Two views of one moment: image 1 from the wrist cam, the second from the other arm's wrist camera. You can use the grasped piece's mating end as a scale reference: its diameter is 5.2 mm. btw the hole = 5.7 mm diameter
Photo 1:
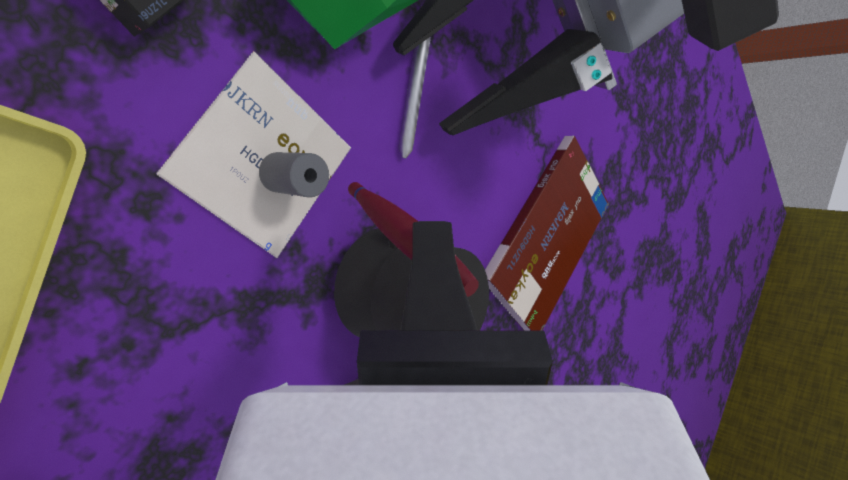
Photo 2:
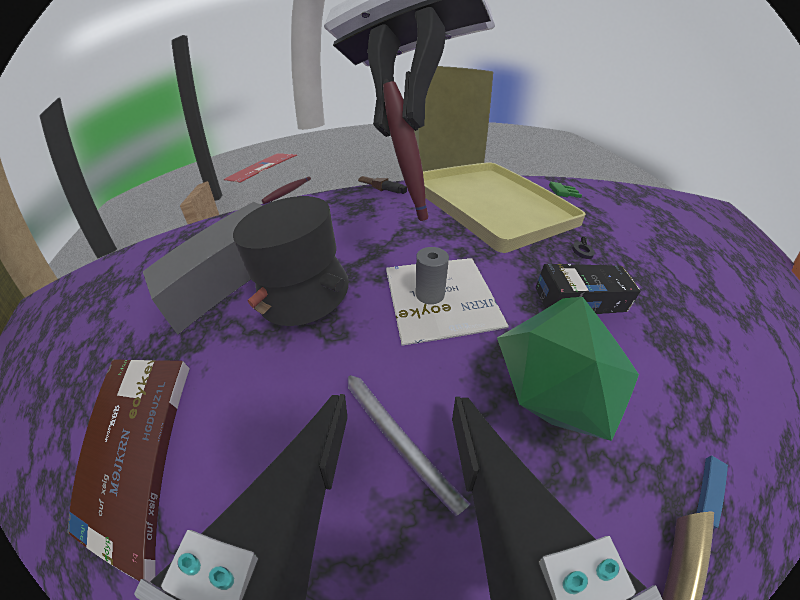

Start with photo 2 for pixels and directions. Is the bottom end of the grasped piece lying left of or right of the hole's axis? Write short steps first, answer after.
Tip at (423, 219), hole at (432, 255)
Gap along the axis ≈ 22.6 mm
Pushed straight in, it lands at (422, 257)
Its miss has a component of 10.2 px left
Scale that way ≈ 1.9 px/mm
Offset = 10.2 / 1.9 = 5.4 mm
Answer: Left

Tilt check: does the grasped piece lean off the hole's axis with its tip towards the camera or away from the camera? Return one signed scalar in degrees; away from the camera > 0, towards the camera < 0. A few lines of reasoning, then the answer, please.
If it were straight, the grasped piece would be seen about 61° from end-on
It's seen about 77° from end-on
Its rear end leans 77 - 61 = 16° away from the camera, so its tip points towards the camera
Answer: -16

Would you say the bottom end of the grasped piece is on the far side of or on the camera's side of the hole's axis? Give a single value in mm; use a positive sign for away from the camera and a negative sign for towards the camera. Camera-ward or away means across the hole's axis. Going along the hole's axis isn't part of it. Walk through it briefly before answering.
Photo 2: tip at (423, 219), hole at (432, 255)
Photo 1: tip at (353, 187), hole at (310, 175)
Let g be the gap along the axis, d the offset away from photo 2's camera, and s the offset to the right in photo 2
s ≈ -5.4 mm
In photo 2 it looks 17.1 mm out along the axis: 0.81 g + 0.59 d + 0.01 s = 17.1
In photo 1 it looks 15.4 mm out along the axis: 0.49 g - 0.65 d - 0.58 s = 15.4
Solving: g = 22.5 mm, d = -1.9 mm
Answer: -1.9

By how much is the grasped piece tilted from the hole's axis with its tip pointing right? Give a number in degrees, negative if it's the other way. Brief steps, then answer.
Tip at (423, 219)
50 mm back along its center line: (398, 117)
If it were straight, that would be at (426, 115)
The difference has a component of 30.1 px left
At about 2.37 px/mm, that's 30.1 / 2.37 = 12.7 mm
Its rear end leans asin(12.7 / 50) = 15° that way, so its tip points right
Answer: 15
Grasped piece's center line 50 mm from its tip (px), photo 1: (433, 256)
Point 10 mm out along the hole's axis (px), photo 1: (324, 176)
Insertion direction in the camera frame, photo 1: [-0.66, -0.13, 0.74]
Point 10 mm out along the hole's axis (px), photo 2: (433, 239)
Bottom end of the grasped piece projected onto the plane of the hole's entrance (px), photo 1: (320, 183)

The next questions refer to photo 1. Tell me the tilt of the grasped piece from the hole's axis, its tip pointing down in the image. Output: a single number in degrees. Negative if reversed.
-21

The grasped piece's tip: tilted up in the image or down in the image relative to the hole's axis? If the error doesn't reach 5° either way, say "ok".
Up

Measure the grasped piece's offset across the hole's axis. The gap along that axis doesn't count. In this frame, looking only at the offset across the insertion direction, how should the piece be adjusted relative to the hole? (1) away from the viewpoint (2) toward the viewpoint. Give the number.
2
